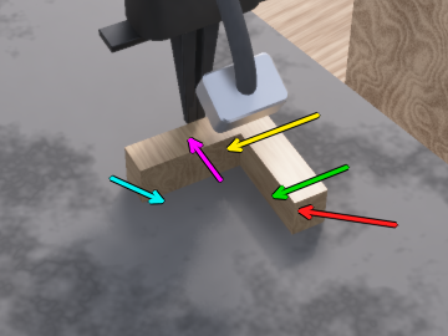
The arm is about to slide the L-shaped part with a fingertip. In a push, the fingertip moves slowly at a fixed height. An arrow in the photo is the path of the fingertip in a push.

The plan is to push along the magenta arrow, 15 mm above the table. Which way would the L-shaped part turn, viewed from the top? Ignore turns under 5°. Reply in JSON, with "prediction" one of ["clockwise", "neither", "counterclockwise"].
{"prediction": "clockwise"}
